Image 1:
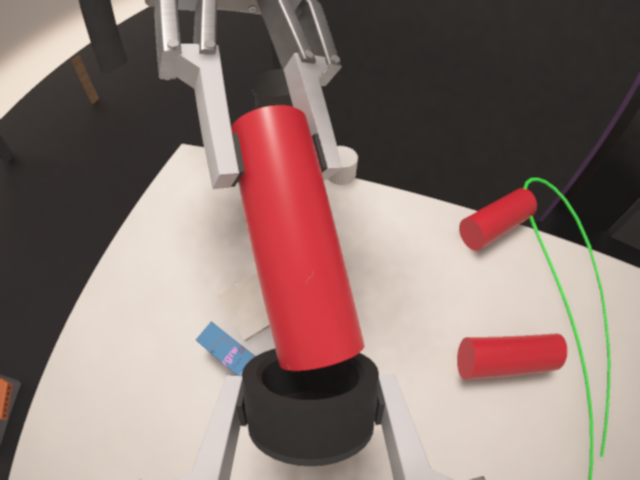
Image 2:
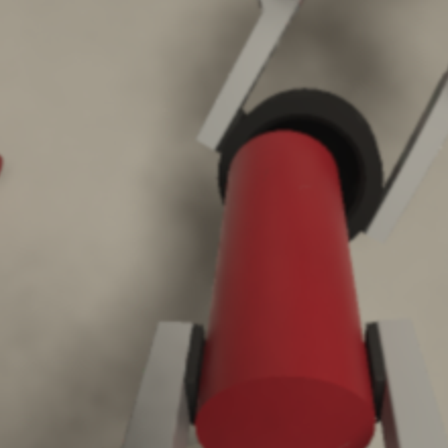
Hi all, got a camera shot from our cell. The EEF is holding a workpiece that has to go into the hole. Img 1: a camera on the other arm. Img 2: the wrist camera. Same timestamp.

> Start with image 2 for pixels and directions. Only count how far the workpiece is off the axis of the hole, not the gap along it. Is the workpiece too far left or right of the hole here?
left

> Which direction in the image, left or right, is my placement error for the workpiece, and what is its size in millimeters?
Left, 4.4 mm

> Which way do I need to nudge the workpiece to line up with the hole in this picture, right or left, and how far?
Right, 4.4 mm

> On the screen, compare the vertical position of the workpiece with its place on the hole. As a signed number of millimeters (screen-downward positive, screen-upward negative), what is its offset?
-1.0 mm

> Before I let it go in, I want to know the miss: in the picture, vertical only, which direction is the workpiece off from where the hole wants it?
Up

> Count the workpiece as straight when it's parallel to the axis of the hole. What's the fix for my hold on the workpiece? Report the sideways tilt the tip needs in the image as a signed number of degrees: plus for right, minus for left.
6°

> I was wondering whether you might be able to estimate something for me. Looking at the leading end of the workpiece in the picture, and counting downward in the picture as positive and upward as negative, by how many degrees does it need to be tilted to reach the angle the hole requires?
+17°

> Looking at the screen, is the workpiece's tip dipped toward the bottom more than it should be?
No

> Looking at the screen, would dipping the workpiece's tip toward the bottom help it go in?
Yes
